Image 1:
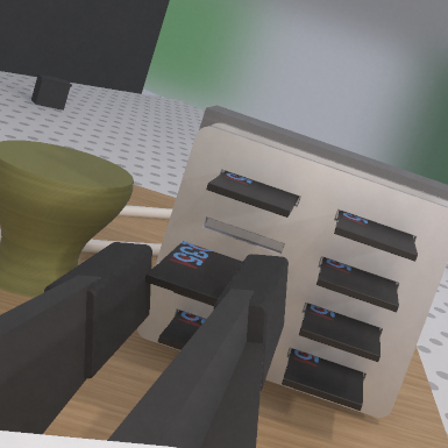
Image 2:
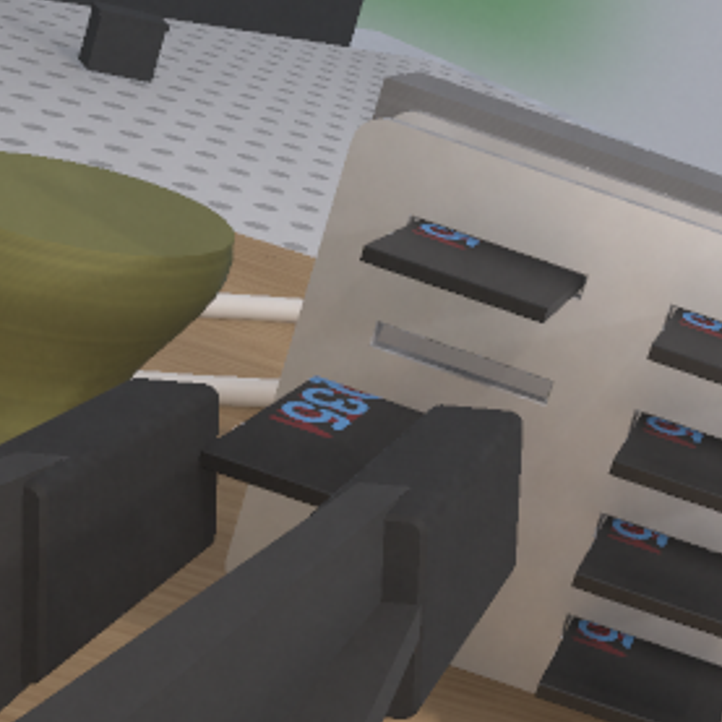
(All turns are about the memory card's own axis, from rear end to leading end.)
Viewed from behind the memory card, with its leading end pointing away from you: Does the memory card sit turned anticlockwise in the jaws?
no
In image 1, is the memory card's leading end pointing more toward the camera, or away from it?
away
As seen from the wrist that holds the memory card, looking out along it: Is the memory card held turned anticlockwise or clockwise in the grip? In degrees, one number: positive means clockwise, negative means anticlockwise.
14
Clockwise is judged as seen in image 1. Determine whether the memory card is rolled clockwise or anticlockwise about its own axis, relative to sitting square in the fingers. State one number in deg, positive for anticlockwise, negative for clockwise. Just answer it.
-14
